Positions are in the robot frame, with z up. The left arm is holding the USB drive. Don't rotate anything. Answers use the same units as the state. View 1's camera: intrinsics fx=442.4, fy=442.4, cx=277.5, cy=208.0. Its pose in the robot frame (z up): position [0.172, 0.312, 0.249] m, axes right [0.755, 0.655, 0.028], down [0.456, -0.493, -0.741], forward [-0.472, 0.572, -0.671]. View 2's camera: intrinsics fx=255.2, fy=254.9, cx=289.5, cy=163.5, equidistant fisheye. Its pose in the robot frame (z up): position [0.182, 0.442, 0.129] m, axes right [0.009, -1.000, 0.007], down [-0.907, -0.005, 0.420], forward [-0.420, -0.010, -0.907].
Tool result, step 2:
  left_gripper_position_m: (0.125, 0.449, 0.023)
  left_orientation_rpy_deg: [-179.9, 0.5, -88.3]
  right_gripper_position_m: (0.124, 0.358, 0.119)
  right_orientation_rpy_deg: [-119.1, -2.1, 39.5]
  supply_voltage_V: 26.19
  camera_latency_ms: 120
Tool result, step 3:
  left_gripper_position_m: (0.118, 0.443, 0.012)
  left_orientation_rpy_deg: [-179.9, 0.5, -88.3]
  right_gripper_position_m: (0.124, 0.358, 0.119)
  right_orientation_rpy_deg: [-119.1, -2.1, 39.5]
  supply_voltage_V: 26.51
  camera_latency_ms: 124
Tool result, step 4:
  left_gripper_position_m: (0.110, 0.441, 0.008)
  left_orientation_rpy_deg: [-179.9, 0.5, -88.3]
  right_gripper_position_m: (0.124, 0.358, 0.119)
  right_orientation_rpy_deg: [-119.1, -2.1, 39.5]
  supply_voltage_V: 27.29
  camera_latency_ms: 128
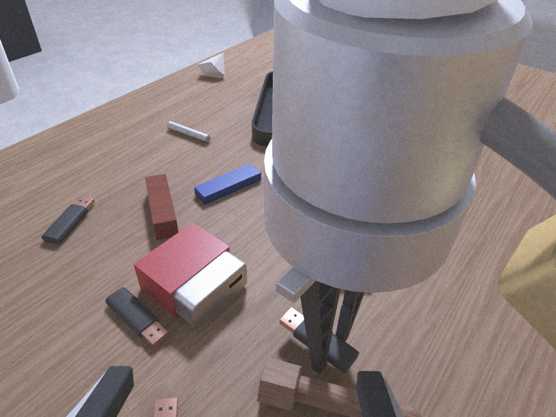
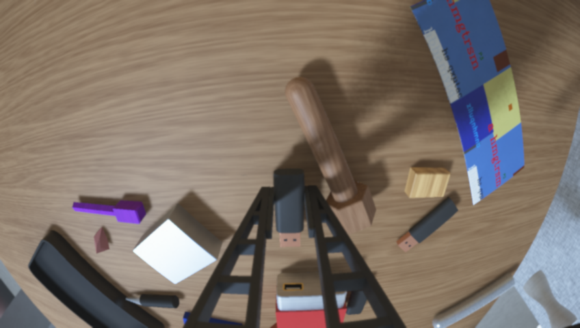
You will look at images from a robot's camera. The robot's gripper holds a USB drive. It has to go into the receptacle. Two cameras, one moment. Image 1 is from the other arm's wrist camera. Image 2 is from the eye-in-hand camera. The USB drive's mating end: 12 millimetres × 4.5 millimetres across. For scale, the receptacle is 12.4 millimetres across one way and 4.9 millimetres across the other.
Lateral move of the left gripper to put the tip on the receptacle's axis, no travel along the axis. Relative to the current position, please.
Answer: (0.000, -0.001, 0.001)
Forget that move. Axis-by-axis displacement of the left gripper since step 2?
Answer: (-0.015, -0.008, -0.015)
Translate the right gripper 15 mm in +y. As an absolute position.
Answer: (0.124, 0.373, 0.119)
